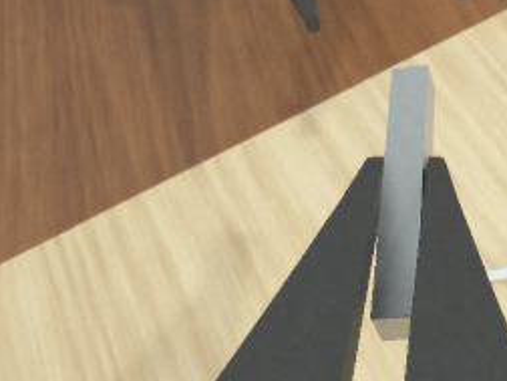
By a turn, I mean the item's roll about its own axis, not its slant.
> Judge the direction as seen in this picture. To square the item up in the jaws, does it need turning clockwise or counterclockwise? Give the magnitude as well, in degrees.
Clockwise, 9 degrees
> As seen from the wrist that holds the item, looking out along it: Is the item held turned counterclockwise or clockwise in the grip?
Counterclockwise
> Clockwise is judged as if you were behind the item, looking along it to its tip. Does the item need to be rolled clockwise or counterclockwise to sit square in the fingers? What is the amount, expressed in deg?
Clockwise, 9 degrees
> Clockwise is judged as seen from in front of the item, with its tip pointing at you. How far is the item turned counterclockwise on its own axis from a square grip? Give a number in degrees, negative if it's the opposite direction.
-9
